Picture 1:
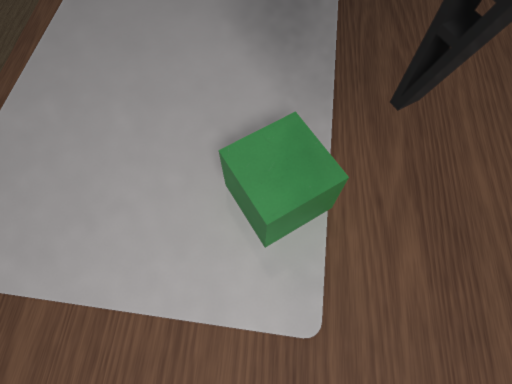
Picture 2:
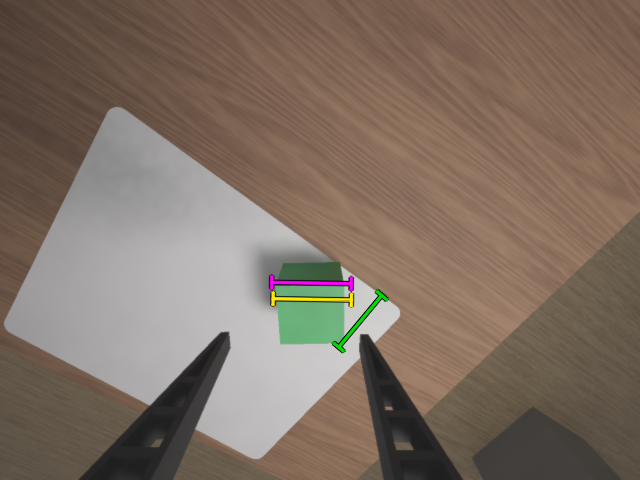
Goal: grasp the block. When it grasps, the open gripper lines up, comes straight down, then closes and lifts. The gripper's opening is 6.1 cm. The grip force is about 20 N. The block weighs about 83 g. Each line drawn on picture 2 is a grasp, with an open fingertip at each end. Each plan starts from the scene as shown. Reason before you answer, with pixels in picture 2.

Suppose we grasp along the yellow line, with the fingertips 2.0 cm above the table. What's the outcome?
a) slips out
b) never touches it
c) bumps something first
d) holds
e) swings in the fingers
Open fingertips: (273, 298) and (351, 299)
Way in: clear.
The fingers overlap it by 2.1 cm from their tips.
Width at the pads: 4.7 cm
Once gripped, the pads press on it head-on.
Weight: about 83 g
Center of mass: (311, 300), 0.1 cm horizontally from the middle of where it's gripped
The pads can hold that.
Answer: d

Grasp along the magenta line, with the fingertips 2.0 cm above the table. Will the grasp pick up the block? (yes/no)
Open fingertips: (271, 282) and (351, 283)
Way in: clear.
The fingers overlap it by 2.2 cm from their tips.
Width at the pads: 4.7 cm
Once gripped, the pads press on it head-on.
Weight: about 83 g
Center of mass: (311, 300), 1.5 cm horizontally from the middle of where it's gripped
The pads can hold that.
Answer: yes
